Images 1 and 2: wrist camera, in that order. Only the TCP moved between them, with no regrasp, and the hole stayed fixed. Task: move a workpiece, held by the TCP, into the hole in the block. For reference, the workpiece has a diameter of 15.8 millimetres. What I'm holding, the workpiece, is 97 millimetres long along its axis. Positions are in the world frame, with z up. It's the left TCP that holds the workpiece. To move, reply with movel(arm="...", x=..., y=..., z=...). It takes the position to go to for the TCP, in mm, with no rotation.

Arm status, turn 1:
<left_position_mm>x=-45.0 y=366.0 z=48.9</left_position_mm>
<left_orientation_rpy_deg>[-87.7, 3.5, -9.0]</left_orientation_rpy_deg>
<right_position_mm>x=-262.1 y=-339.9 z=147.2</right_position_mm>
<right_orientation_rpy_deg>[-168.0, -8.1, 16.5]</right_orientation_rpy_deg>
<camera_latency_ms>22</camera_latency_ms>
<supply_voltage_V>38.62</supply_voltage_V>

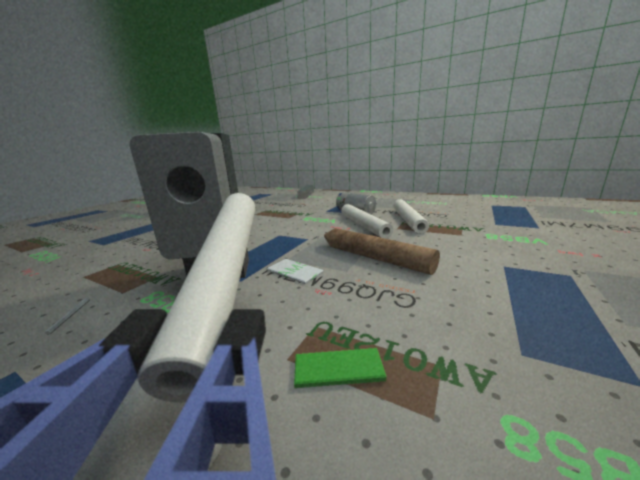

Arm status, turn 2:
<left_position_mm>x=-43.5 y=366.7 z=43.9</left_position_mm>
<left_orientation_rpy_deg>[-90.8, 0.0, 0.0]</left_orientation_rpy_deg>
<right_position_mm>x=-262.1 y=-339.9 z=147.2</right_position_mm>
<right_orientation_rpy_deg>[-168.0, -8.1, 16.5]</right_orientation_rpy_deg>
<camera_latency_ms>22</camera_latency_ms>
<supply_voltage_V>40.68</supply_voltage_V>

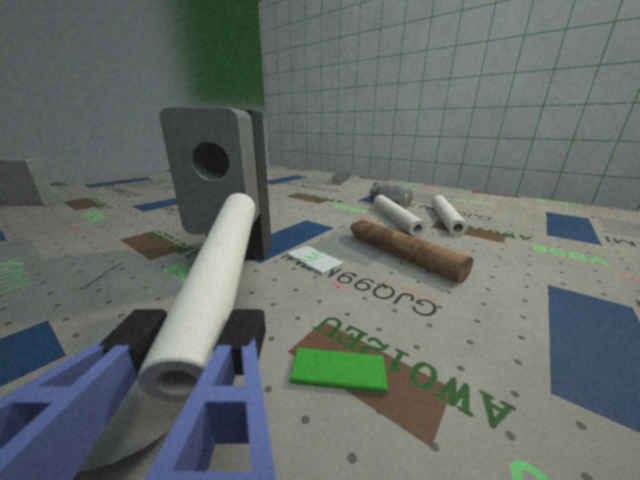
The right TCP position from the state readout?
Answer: x=-262.1 y=-339.9 z=147.2
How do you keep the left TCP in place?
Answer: movel(arm="left", x=-43.5, y=366.7, z=43.9)
